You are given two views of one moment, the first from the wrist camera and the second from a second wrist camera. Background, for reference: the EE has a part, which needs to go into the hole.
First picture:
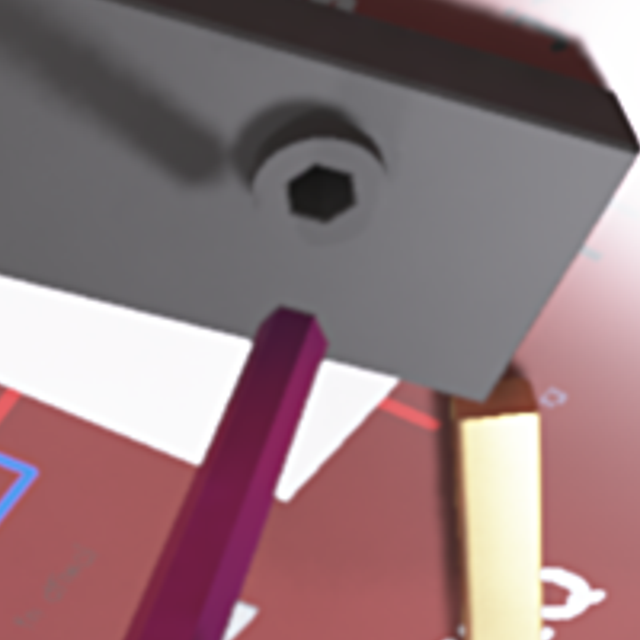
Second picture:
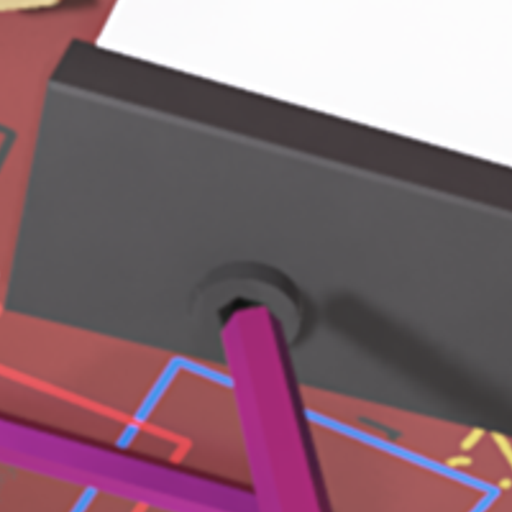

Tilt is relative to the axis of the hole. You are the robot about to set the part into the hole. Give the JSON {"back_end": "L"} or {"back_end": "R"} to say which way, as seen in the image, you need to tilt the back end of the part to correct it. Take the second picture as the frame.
{"back_end": "L"}
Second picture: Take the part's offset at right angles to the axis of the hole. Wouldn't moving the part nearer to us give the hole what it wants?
No
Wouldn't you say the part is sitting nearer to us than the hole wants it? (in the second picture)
Yes
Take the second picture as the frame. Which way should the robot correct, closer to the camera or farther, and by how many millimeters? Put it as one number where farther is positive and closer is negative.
+10.3 mm
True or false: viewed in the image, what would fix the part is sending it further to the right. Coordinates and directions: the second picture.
False
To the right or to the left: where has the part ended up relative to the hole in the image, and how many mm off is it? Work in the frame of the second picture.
To the right, 0.8 mm
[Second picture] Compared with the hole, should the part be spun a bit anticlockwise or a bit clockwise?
clockwise
